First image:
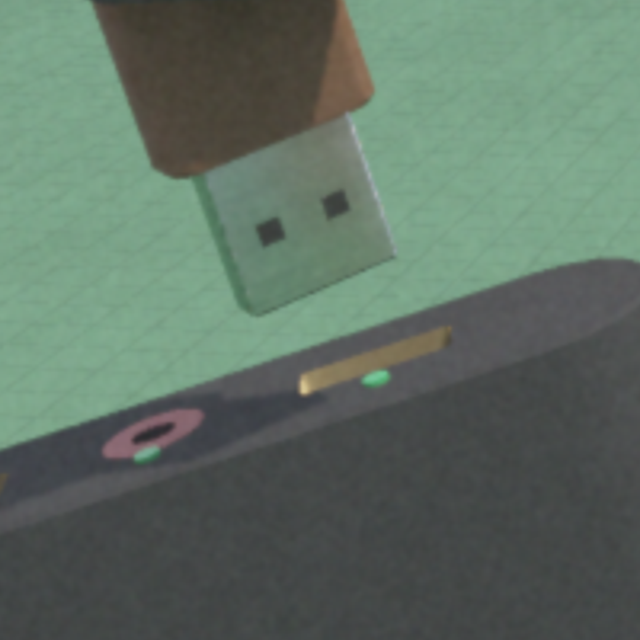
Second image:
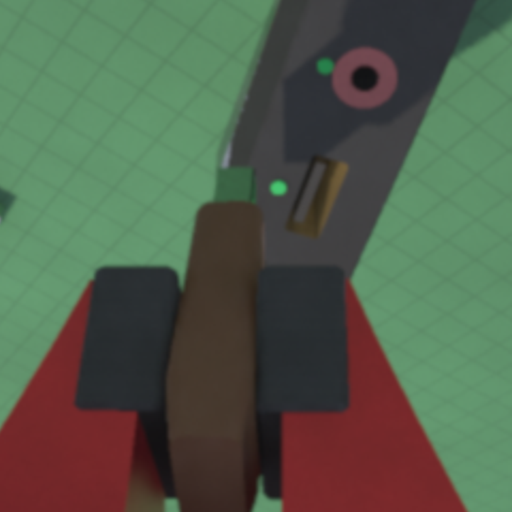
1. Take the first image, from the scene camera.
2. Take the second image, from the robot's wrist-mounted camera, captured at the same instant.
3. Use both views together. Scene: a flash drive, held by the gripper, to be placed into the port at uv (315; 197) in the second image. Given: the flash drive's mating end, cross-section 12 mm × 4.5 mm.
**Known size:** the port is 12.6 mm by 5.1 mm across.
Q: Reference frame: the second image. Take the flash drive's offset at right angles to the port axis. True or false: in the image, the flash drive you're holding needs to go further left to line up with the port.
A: False
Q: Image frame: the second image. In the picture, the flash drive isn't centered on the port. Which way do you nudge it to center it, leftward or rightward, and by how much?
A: Rightward, 10 mm
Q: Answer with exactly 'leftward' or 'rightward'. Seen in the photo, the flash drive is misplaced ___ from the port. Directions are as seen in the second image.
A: leftward
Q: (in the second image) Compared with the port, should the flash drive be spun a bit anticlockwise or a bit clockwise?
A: clockwise
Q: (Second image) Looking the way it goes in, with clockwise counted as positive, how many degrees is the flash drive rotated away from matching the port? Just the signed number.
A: -19
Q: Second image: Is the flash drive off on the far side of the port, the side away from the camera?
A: No
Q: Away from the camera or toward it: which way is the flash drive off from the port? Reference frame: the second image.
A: toward
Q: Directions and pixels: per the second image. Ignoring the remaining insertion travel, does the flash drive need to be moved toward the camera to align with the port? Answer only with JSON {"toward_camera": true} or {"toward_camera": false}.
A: {"toward_camera": false}
